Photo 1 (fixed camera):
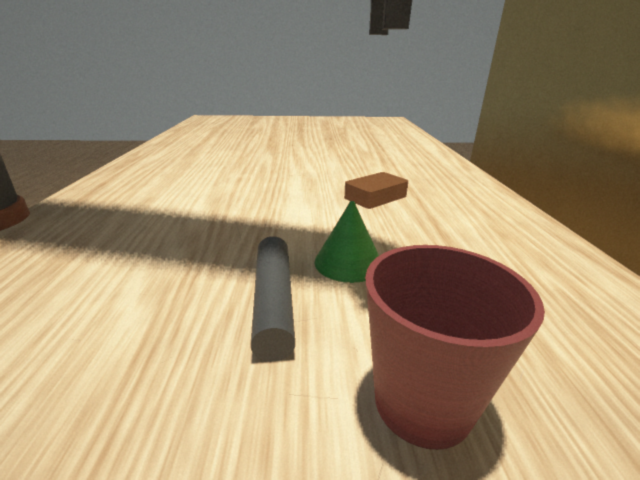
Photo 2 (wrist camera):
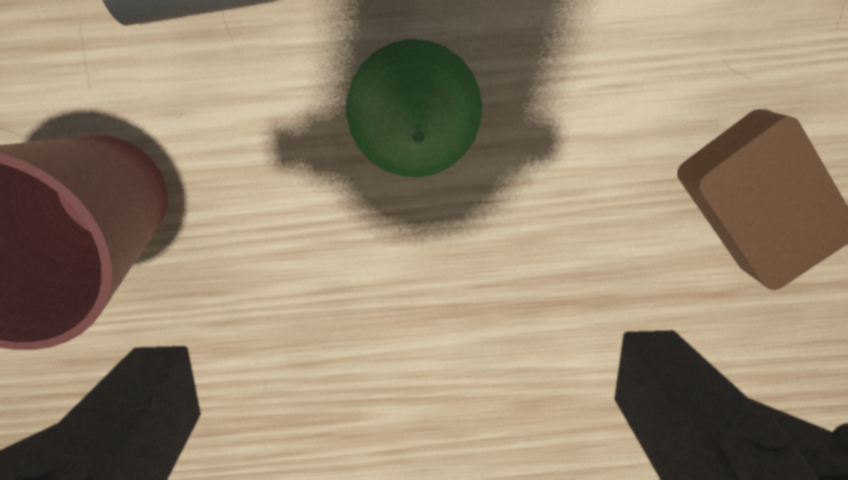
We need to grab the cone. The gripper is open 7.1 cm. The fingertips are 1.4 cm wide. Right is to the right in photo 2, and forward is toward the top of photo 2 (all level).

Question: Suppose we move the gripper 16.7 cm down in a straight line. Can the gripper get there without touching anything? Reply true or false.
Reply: true
